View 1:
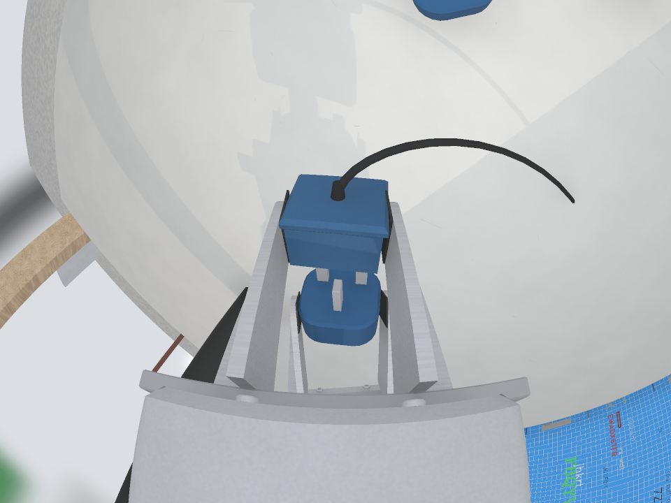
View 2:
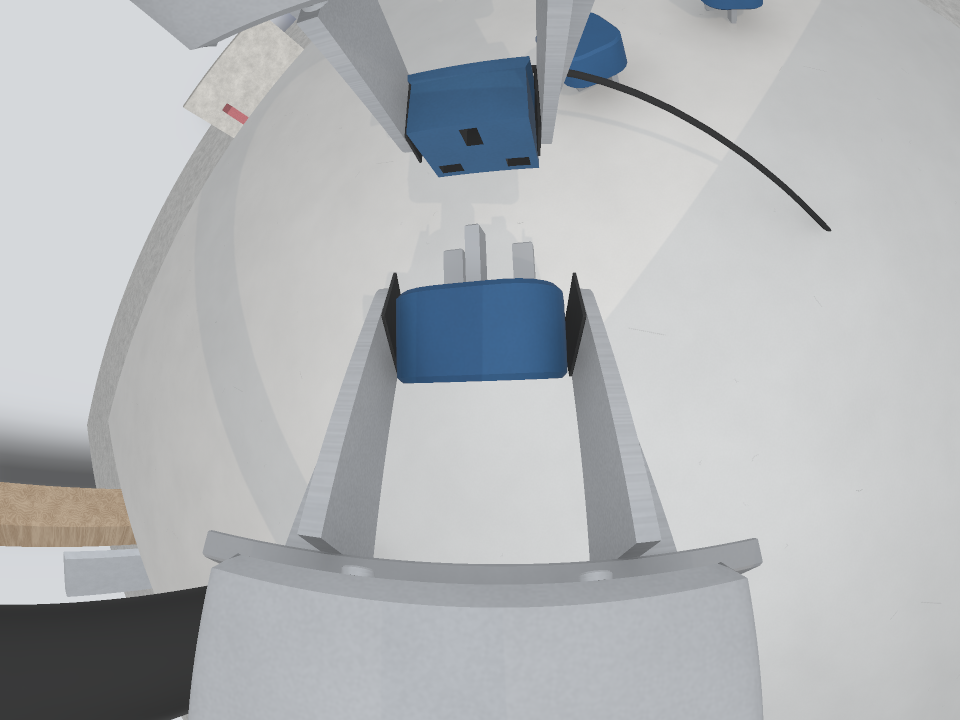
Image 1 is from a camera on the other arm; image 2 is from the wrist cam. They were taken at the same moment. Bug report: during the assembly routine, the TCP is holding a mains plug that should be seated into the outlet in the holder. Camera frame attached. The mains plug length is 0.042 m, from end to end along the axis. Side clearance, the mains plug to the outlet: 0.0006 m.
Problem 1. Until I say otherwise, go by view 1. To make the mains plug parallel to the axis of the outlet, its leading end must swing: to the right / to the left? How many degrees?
Right, 2.3°
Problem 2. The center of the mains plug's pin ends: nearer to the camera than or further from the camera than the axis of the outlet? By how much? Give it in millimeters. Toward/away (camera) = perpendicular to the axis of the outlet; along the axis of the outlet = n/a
Further, 5 mm
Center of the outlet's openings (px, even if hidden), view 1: [337, 243]
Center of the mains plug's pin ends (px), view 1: [339, 273]
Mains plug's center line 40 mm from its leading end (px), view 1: [341, 313]
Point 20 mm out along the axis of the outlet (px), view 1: [337, 272]
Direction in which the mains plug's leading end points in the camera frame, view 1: [-0.04, -0.69, -0.72]
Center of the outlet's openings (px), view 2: [477, 150]
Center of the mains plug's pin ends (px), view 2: [481, 237]
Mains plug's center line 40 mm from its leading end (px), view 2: [486, 374]
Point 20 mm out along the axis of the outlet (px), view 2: [477, 208]
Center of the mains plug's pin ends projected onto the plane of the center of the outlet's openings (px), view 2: [481, 158]
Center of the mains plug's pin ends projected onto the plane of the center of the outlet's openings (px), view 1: [339, 234]
